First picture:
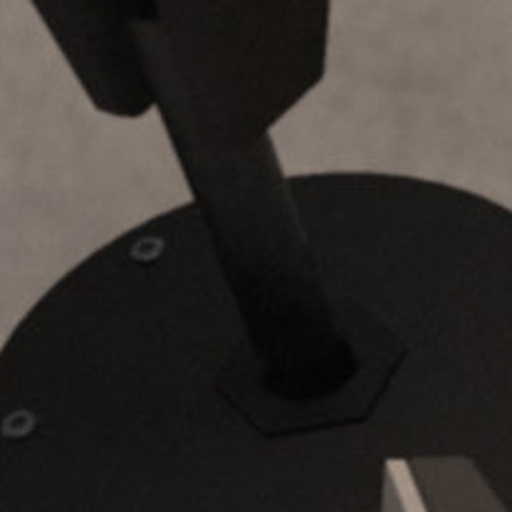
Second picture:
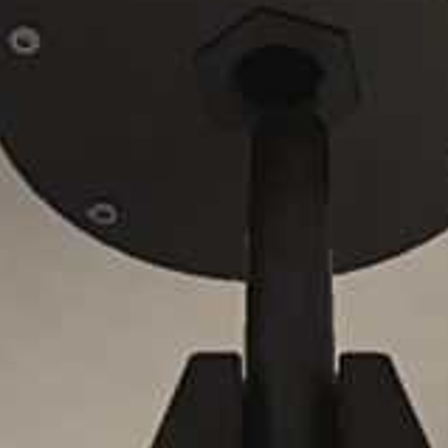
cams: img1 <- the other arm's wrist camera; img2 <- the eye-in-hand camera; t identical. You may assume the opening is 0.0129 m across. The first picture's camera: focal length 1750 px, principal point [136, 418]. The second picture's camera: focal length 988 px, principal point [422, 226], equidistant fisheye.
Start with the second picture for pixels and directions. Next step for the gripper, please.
Swing the held pipe's rear end 5 deg toward the camera, pivoting on its leading end. Shift the held pipe 2.0 mm left and 2.9 mm toward the camera. Then guide it straight in.
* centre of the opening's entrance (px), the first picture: [308, 361]
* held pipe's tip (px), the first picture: [294, 337]
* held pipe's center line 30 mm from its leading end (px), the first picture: [234, 174]
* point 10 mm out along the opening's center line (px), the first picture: [293, 308]
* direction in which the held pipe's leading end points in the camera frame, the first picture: [0.31, 0.61, 0.73]
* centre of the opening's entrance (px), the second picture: [277, 84]
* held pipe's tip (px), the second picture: [290, 134]
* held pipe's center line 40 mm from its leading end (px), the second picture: [289, 374]
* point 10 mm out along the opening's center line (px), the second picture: [276, 127]
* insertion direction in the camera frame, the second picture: [-0.09, -0.73, 0.68]
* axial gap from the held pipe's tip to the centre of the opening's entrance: 8.1 mm
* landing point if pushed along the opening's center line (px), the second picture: [290, 99]
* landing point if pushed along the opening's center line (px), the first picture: [306, 380]
